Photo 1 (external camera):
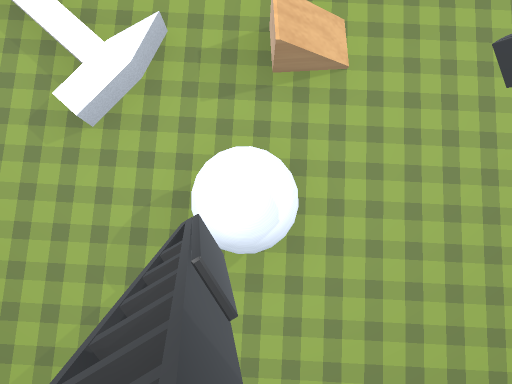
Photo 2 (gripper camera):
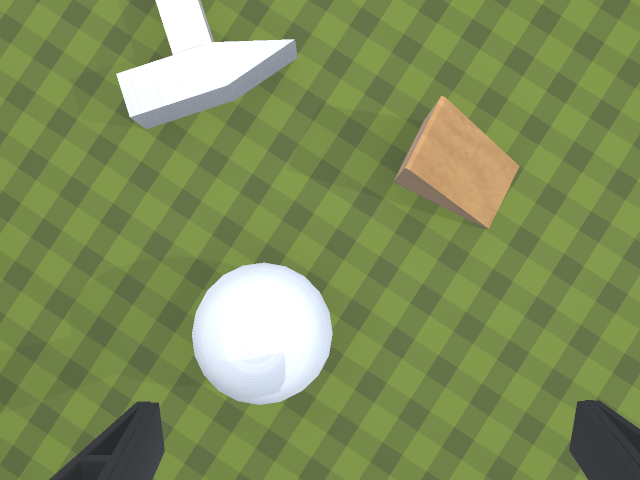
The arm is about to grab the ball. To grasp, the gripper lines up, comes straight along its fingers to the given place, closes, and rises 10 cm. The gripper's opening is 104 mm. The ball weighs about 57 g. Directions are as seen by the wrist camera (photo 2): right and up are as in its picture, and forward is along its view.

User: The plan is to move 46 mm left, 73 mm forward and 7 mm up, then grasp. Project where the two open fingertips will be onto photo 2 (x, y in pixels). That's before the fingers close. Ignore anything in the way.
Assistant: (103, 342) and (364, 341)

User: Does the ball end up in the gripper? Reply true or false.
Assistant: true
